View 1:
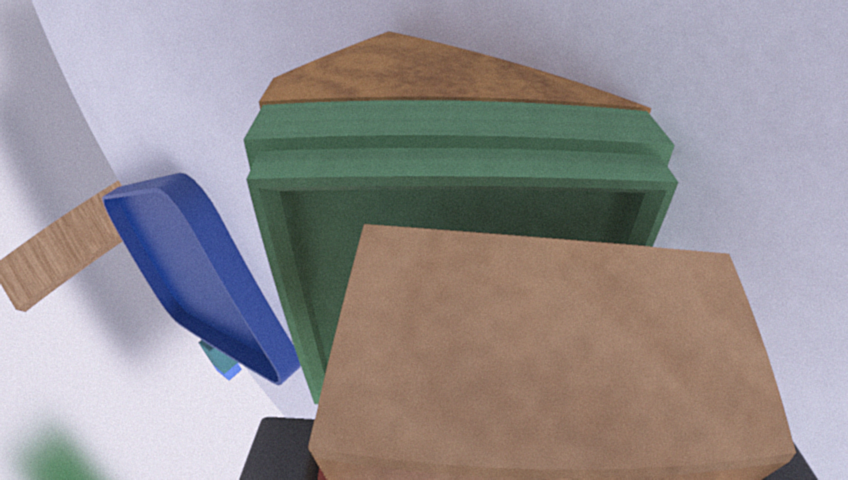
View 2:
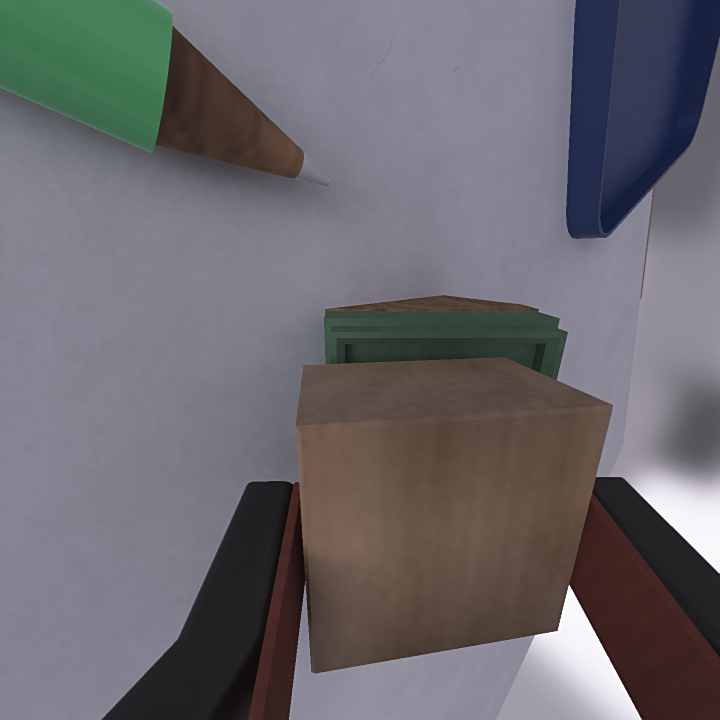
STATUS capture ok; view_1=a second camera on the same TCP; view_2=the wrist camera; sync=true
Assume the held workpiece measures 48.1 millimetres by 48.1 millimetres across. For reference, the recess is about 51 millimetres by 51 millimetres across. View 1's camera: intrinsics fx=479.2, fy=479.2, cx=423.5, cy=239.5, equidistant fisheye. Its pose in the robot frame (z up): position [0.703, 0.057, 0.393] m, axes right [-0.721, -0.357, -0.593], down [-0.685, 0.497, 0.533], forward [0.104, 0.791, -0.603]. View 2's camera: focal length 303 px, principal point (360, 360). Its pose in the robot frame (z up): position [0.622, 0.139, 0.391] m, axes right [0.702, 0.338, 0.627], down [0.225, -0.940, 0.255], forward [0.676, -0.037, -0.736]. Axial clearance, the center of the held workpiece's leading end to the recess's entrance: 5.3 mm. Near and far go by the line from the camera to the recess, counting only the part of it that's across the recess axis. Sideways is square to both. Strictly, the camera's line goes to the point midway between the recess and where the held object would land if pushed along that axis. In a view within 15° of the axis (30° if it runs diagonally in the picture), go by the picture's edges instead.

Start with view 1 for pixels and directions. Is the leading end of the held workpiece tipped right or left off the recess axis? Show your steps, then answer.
Leading end at (527, 343)
20 mm back along its center line: (529, 462)
If it were straight, that would be at (548, 459)
The difference has a component of 18.1 px left
At about 7.28 px/mm, that's 18.1 / 7.28 = 2.5 mm
Its rear end leans asin(2.5 / 20) = 7° that way, so its leading end points right
So: right
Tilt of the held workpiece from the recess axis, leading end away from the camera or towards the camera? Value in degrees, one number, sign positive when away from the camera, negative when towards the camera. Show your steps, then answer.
If it were straight, the held workpiece would be seen about 56° from end-on
It's seen about 57° from end-on
Its rear end leans 57 - 56 = 1° away from the camera, so its leading end points towards the camera
So: -1
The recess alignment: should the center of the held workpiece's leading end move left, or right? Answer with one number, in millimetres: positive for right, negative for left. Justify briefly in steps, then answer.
Leading end at (527, 343), recess at (459, 322)
Gap along the axis ≈ 5.3 mm
Pushed straight in, it lands at (522, 317)
Its miss has a component of 63.5 px right
Scale that way ≈ 6.04 px/mm
Offset = 63.5 / 6.04 = 10.5 mm
So: -10.5
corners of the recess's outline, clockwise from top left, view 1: (276, 200), (650, 201), (568, 391), (327, 397)
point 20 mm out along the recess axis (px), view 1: (468, 432)
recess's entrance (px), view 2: (439, 435)
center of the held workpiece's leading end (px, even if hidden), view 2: (403, 450)
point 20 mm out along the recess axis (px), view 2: (465, 489)
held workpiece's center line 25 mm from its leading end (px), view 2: (442, 528)
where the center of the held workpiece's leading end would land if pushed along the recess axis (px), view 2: (400, 438)
